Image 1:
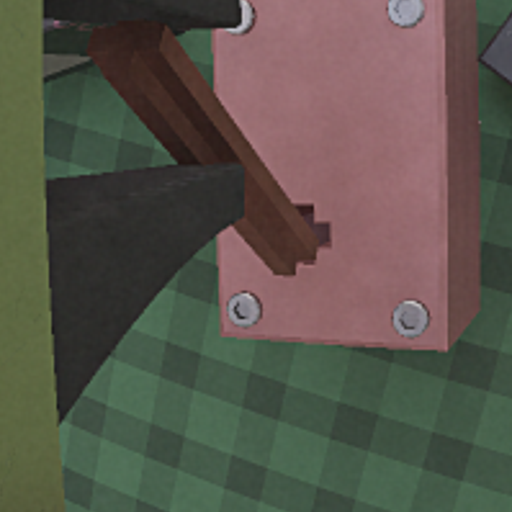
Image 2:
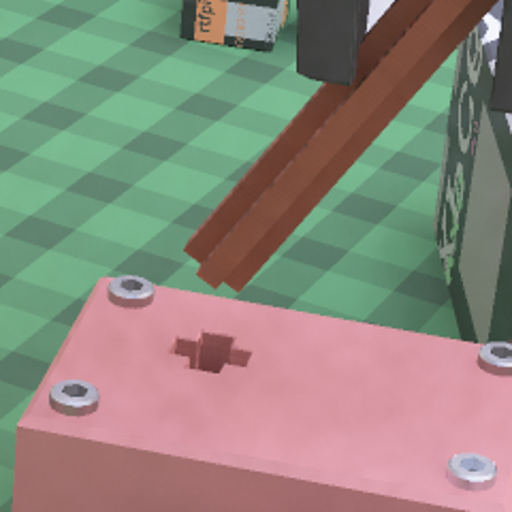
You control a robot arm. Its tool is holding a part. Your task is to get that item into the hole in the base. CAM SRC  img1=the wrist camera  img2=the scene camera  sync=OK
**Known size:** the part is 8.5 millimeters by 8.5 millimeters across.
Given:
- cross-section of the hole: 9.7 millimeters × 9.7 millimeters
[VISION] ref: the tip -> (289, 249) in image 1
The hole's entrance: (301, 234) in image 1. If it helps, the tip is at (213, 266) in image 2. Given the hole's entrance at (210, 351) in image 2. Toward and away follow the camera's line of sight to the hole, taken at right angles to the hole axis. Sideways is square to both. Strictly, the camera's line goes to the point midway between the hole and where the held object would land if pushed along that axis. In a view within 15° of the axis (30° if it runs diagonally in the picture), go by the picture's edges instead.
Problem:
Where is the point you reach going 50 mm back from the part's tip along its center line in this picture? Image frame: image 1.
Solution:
(146, 65)

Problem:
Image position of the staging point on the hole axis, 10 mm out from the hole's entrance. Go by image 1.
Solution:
(278, 244)

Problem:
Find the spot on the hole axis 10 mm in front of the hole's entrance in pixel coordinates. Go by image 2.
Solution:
(217, 281)

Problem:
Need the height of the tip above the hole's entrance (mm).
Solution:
14 mm

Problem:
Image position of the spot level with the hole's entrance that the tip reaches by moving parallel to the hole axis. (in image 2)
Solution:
(204, 363)

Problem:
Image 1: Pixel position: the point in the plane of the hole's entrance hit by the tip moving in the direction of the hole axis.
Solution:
(320, 236)

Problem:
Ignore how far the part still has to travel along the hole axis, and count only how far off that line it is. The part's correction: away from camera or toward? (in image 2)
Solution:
Away from the camera.

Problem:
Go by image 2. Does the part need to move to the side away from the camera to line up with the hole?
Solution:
Yes

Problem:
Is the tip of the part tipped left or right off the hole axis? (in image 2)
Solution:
left

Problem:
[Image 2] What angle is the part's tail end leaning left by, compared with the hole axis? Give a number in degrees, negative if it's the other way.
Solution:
-31

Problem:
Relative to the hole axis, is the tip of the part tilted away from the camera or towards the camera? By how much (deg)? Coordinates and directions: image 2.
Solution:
away, 7°

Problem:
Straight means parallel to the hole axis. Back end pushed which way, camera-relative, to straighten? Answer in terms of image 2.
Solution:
Away from the camera.

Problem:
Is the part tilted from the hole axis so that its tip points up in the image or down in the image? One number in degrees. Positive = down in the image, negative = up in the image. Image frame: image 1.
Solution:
+28

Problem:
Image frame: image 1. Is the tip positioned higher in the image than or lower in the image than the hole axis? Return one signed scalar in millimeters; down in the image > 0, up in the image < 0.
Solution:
+1

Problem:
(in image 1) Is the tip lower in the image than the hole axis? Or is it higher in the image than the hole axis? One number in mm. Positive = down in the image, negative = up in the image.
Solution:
+1
